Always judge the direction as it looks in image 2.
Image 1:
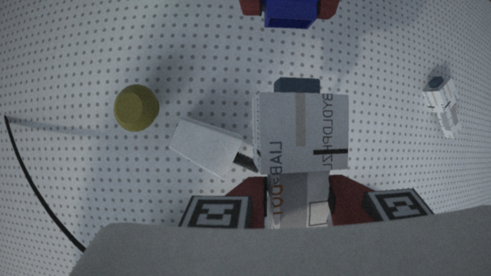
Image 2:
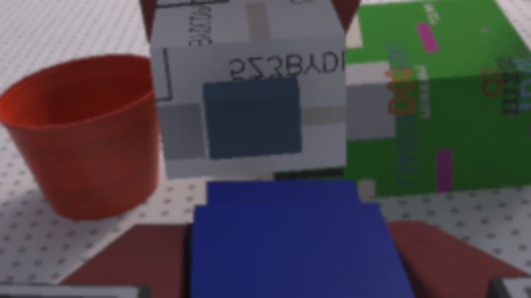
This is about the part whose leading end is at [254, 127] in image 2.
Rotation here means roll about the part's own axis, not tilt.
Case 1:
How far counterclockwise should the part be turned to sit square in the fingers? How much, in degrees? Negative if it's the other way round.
-10

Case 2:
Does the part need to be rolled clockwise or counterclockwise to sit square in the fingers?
clockwise
